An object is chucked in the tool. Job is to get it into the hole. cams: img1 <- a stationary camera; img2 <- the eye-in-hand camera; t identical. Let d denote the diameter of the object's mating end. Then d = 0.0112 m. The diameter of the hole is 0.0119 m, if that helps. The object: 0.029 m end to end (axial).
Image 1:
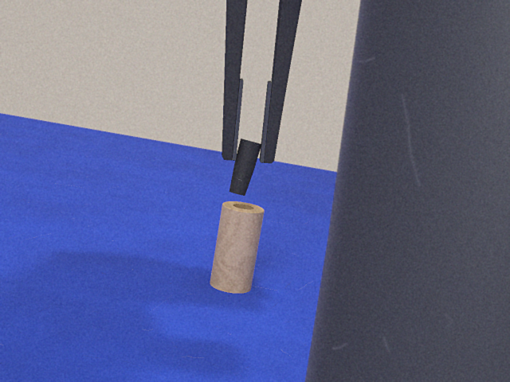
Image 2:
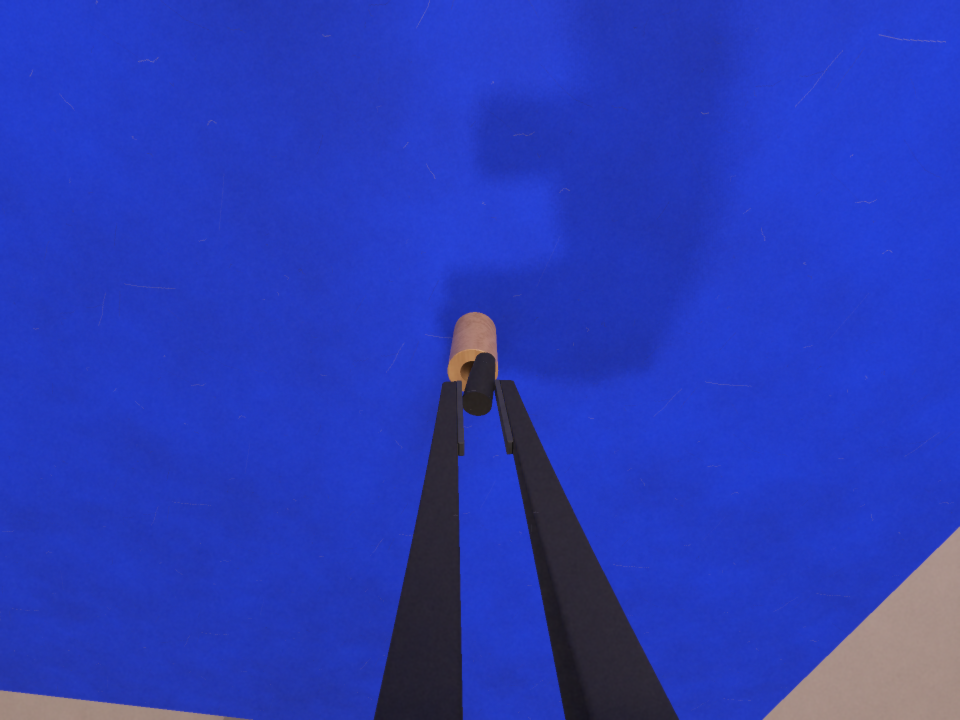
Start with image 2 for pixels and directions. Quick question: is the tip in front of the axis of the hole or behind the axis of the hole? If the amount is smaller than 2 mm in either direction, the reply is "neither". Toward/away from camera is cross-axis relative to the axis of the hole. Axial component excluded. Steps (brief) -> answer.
Image 2: tip at (485, 360), hole at (472, 372)
Image 1: tip at (237, 193), hole at (243, 206)
Let g be the gap along the axis, d the offset away from image 2's camera, and s the offset to the right in image 2
s ≈ 5.6 mm
In image 2 it looks -5.3 mm out along the axis: 0.49 g + 0.87 d - 0.03 s = -5.3
In image 1 it looks 6.5 mm out along the axis: 0.98 g + 0.22 d - 0.02 s = 6.5
Solving: g = 9.2 mm, d = -11.1 mm
=> in front
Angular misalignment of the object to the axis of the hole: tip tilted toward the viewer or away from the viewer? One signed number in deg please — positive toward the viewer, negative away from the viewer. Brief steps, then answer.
Tip at (485, 360)
20 mm back along its center line: (479, 388)
If it were straight, that would be at (485, 384)
The difference has a component of 5.4 px away from the viewer
At about 2.15 px/mm, that's 5.4 / 2.15 = 2.5 mm
Its tail end leans asin(2.5 / 20) = 7° that way, so its tip points toward the viewer
=> +7
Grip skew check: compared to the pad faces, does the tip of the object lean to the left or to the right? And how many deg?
right, 11 degrees
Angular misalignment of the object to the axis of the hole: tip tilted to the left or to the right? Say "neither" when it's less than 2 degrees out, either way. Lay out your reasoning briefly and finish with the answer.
Tip at (485, 360)
20 mm back along its center line: (479, 388)
If it were straight, that would be at (485, 384)
The difference has a component of 5.6 px to the left
At about 2.51 px/mm, that's 5.6 / 2.51 = 2.2 mm
Its tail end leans asin(2.2 / 20) = 6° that way, so its tip points to the right
=> right
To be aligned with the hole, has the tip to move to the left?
yes
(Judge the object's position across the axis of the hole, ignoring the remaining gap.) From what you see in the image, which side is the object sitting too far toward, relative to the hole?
The right
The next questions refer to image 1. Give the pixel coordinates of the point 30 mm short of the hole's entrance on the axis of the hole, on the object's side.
(252, 154)
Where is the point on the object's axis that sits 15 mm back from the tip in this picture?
(244, 167)
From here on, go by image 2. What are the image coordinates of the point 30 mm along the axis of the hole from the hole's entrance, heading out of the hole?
(470, 407)
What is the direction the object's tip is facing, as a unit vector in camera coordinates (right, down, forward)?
[0.14, -0.57, 0.81]
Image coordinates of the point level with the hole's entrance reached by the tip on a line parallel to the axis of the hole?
(485, 351)
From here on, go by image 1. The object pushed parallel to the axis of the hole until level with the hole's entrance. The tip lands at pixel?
(234, 209)
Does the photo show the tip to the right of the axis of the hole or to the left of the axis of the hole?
left
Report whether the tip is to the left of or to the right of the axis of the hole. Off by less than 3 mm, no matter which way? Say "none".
left
